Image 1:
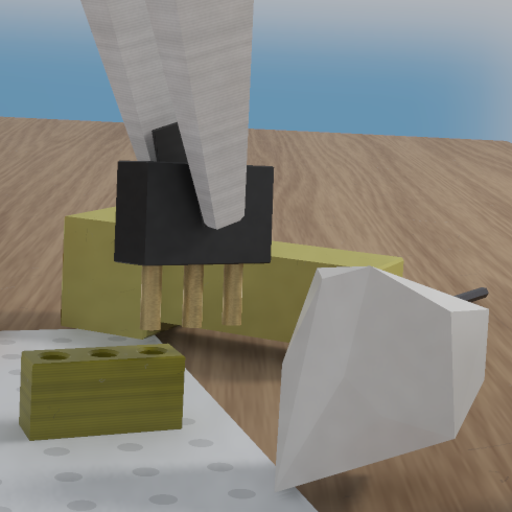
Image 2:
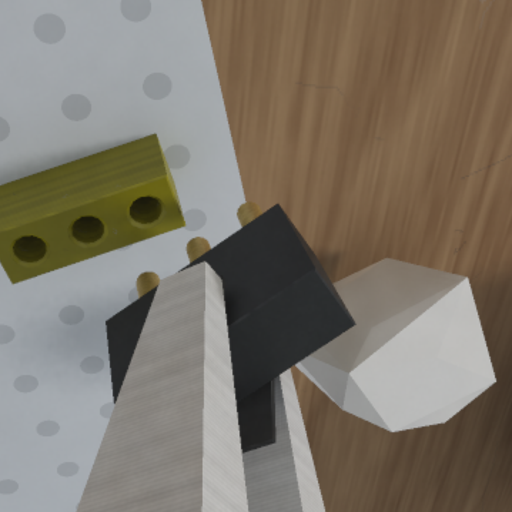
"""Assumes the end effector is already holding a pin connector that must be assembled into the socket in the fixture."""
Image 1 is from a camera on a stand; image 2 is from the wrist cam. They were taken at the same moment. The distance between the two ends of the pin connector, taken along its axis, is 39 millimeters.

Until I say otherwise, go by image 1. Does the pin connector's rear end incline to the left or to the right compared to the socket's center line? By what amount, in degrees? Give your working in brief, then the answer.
Leading end at x=191, y=326
30 mm back along its center line: x=196, y=202
If it were straight, that would be at x=197, y=203
The difference has a component of 0.8 px to the left
At about 4.18 px/mm, that's 0.8 / 4.18 = 0.2 mm
Its rear end leans asin(0.2 / 30) = 0° that way
Answer: 0 degrees
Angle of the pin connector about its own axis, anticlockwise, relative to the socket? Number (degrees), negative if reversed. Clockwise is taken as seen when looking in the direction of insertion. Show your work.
Across its leading end, its midline runs from x=142, y=329 to x=238, y=324
Matched to the socket, that would run from x=134, y=327 to x=246, y=326
So it's rolled about 17° anticlockwise
Answer: +17
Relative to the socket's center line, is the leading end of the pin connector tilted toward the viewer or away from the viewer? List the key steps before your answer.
Leading end at x=191, y=326
30 mm back along its center line: x=196, y=202
If it were straight, that would be at x=197, y=203
The difference has a component of 2.1 px away from the viewer
At about 0.59 px/mm, that's 2.1 / 0.59 = 3.6 mm
Its rear end leans asin(3.6 / 30) = 7° that way, so its leading end points toward the viewer
Answer: Toward
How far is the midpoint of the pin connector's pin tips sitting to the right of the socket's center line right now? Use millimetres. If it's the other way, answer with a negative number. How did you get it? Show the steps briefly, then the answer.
Leading end at x=191, y=326, socket at x=103, y=353
Gap along the axis ≈ 7.2 mm
Pushed straight in, it lands at x=190, y=356
Its miss has a component of 86.7 px to the right
Scale that way ≈ 4.19 px/mm
Offset = 86.7 / 4.19 = 20.7 mm
Answer: +20.7
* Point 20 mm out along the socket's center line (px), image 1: x=107, y=270
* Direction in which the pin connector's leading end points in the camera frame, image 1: [-0.03, 1.00, -0.03]
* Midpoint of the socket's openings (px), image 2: x=88, y=231
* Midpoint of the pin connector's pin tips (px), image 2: x=198, y=247
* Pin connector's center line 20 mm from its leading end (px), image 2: x=215, y=300
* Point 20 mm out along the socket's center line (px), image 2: x=93, y=293
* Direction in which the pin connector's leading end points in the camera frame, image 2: [-0.20, -0.46, 0.87]
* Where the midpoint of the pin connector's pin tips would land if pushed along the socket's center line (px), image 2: x=192, y=227
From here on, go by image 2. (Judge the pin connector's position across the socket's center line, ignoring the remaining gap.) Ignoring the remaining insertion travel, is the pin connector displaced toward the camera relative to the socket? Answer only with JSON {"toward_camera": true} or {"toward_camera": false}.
{"toward_camera": false}
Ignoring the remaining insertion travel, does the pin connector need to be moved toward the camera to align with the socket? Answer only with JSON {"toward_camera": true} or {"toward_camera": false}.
{"toward_camera": true}
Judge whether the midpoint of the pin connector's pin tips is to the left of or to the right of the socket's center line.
Right
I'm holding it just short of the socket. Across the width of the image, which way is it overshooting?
To the right.
